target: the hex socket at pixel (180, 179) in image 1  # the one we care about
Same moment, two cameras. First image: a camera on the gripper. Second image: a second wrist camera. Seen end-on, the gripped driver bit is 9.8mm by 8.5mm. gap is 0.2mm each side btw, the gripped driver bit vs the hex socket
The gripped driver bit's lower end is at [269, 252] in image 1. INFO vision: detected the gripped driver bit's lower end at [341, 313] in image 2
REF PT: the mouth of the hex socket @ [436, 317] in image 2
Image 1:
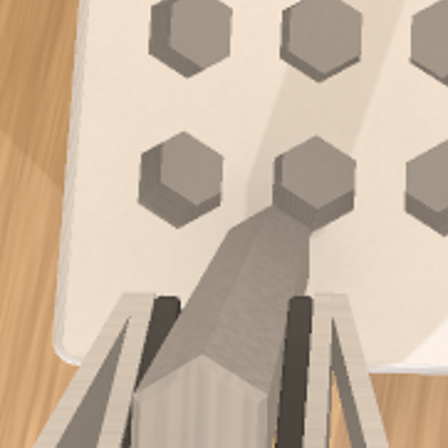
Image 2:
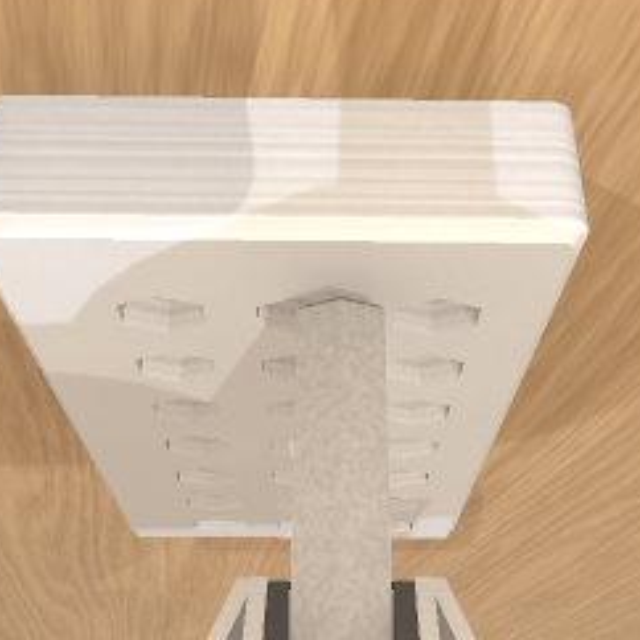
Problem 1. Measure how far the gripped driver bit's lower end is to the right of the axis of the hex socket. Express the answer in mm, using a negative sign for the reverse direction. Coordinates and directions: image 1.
10.0

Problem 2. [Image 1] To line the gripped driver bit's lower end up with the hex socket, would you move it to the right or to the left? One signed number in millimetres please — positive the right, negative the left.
-10.0

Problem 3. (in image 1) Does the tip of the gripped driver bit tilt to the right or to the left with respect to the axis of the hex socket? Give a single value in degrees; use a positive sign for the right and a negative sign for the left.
0

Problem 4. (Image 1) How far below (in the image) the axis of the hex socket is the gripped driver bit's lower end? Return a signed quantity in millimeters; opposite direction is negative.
7.1

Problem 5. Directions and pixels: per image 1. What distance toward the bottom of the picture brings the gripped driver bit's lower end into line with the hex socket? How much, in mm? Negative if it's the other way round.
-7.1
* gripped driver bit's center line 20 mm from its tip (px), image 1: [246, 313]
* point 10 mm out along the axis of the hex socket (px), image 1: [161, 199]
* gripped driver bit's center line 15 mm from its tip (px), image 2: [341, 472]
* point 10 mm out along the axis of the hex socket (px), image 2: [441, 414]
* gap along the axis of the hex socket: 2.3 mm
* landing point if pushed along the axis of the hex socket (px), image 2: [341, 291]
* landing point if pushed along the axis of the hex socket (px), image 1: [271, 246]

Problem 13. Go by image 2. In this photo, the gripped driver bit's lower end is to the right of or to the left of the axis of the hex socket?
left
